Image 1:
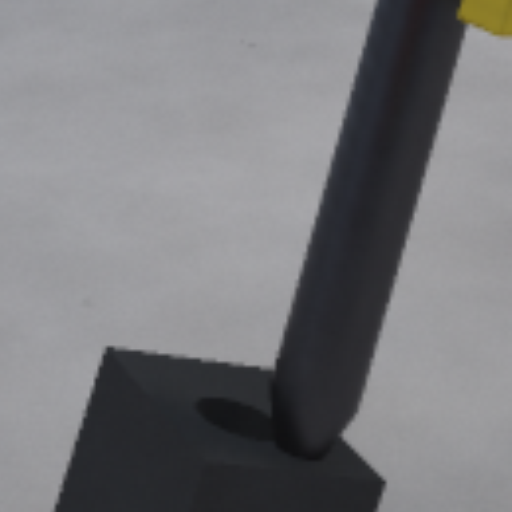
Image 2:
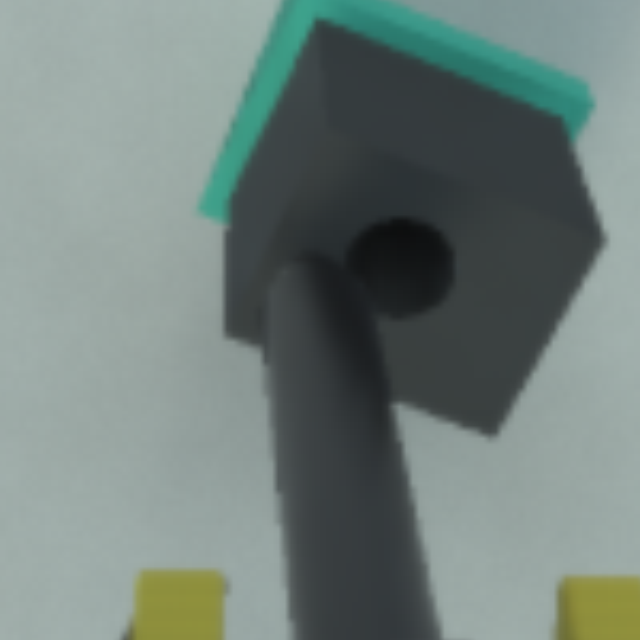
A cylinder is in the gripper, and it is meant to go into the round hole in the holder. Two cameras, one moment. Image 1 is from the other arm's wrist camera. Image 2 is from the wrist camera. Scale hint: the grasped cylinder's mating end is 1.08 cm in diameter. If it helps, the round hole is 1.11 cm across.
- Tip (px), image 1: [299, 449]
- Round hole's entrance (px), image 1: [239, 418]
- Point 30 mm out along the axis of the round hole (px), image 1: [314, 185]
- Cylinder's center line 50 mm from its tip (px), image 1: [413, 43]
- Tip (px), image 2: [311, 279]
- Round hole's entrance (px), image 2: [399, 268]
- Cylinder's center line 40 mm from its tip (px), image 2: [351, 540]
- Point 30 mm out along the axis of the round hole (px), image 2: [425, 449]
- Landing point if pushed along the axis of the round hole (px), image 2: [311, 278]
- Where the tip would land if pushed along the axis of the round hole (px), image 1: [298, 451]

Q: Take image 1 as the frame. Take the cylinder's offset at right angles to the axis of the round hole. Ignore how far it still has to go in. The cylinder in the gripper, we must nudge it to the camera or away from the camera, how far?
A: Away from the camera, 3.7 mm.

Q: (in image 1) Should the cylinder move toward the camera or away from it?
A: away

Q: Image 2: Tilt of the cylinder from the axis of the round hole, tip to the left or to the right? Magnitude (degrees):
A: Left, 3 degrees

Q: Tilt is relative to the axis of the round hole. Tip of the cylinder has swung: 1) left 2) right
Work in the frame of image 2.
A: 1
